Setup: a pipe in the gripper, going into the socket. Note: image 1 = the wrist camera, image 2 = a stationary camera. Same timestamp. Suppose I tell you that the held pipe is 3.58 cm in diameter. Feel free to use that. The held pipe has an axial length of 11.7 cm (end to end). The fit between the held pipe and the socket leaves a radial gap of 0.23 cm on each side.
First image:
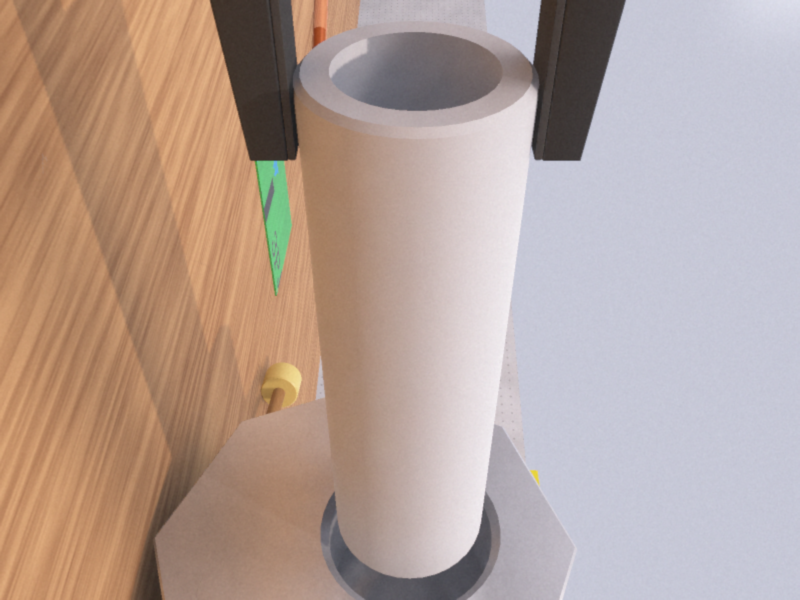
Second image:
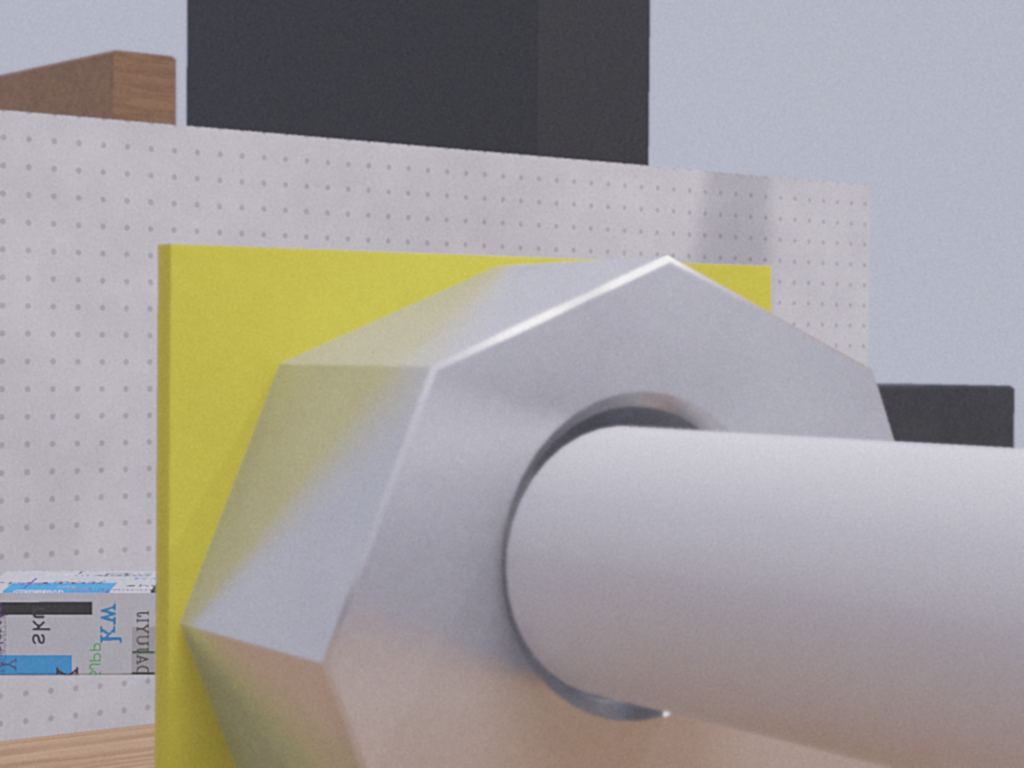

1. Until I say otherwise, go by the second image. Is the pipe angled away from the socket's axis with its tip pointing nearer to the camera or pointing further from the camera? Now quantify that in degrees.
0°
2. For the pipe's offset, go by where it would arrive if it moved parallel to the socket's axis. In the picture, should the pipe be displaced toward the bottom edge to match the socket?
No
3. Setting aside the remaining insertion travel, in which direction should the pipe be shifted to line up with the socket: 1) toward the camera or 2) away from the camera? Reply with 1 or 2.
2
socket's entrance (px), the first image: (410, 528)
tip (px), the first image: (409, 510)
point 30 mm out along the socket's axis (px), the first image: (411, 455)
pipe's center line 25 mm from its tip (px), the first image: (410, 450)
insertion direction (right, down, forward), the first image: [0.00, 0.74, 0.68]
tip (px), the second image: (621, 561)
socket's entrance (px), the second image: (642, 556)
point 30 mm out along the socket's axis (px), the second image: (783, 576)
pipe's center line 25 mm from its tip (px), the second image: (736, 578)
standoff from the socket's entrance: 1.2 mm
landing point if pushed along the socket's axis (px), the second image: (615, 560)
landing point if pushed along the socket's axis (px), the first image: (409, 513)
